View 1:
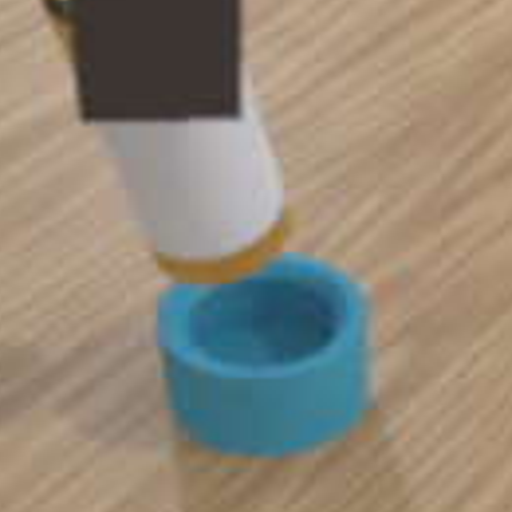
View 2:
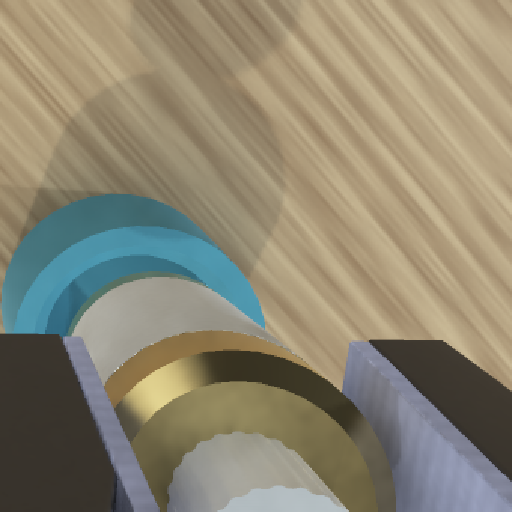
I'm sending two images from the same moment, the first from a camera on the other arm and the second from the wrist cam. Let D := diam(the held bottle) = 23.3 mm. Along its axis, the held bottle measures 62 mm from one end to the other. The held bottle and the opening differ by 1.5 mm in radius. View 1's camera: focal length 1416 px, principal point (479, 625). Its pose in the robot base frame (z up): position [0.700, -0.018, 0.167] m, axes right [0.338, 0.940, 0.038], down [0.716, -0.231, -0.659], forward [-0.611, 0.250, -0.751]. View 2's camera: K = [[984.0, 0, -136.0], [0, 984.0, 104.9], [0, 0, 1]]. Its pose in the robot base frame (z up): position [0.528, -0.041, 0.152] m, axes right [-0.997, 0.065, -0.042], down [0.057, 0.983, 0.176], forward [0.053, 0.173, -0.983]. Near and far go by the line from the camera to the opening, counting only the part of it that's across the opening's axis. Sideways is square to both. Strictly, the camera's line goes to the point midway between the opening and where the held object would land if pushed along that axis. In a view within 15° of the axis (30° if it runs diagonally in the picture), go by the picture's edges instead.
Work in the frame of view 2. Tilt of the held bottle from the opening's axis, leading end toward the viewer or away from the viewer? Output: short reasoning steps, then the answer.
Leading end at (155, 360)
30 mm back along its center line: (197, 430)
If it were straight, that would be at (231, 493)
The difference has a component of 66.5 px toward the viewer
At about 9.51 px/mm, that's 66.5 / 9.51 = 7.0 mm
Its back end leans asin(7.0 / 30) = 13° that way, so its leading end points away from the viewer
Final answer: away

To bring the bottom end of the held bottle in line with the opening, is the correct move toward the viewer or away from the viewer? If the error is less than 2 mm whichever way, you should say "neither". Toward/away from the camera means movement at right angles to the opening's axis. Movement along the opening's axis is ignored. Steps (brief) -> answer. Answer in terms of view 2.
View 2: leading end at (155, 360), opening at (138, 346)
View 1: leading end at (224, 242), opening at (261, 312)
Let g be the gap along the axis, d the offset away from view 2's camera, and s the offset to the right in view 2
s ≈ 1.1 mm
In view 2 it looks 2.4 mm out along the axis: 0.45 g + 0.89 d - 0.01 s = 2.4
In view 1 it looks 11.4 mm out along the axis: 0.81 g + 0.36 d + 0.47 s = 11.4
Solving: g = 15.8 mm, d = -5.3 mm
Final answer: away

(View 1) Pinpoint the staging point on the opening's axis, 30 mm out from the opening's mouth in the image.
(246, 154)

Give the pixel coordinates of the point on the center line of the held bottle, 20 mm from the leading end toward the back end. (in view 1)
(187, 143)

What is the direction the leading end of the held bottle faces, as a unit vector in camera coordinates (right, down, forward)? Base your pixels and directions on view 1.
[0.13, 0.52, 0.84]

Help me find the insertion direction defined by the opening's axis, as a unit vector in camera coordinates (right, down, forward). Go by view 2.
[0.04, -0.18, 0.98]

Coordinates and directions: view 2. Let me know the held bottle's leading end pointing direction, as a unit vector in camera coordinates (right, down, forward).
[0.15, 0.03, 0.99]

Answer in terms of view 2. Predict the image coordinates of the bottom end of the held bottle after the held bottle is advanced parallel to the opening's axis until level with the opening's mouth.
(127, 312)

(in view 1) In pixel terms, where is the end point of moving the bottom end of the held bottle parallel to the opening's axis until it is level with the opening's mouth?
(233, 322)
